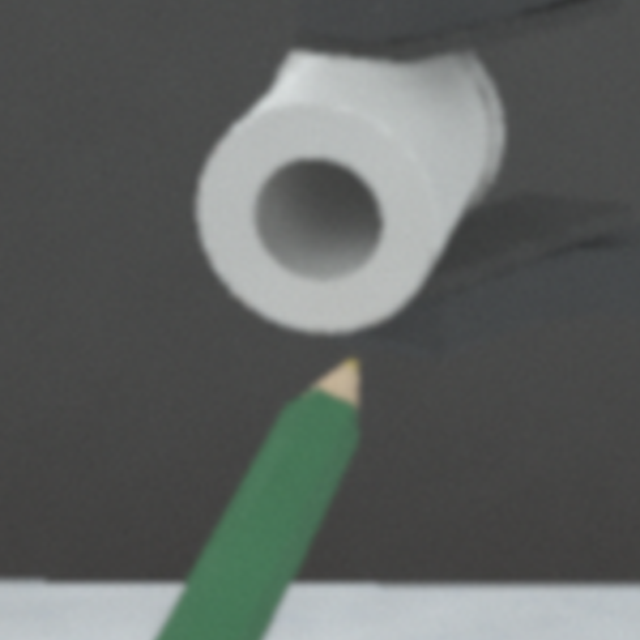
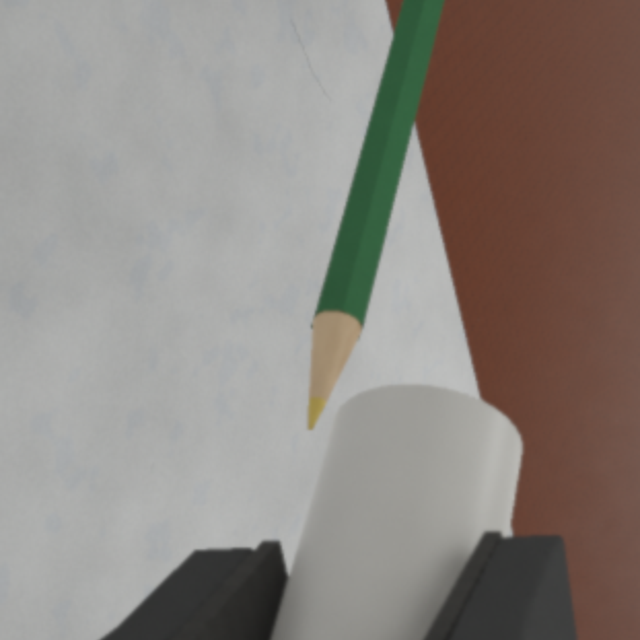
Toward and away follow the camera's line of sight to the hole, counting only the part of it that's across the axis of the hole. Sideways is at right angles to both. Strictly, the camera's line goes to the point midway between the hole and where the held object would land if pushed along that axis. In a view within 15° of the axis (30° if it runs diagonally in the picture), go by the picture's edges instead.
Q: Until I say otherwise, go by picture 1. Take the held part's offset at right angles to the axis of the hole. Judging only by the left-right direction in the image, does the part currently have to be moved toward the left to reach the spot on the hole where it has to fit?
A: Yes

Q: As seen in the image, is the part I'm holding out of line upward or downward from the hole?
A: downward

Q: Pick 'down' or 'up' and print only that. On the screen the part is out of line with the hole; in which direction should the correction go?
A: up

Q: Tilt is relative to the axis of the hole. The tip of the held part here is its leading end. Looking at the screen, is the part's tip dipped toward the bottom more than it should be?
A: No

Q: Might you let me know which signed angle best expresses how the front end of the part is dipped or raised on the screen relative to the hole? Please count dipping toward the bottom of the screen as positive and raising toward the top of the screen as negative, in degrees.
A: -1.6°
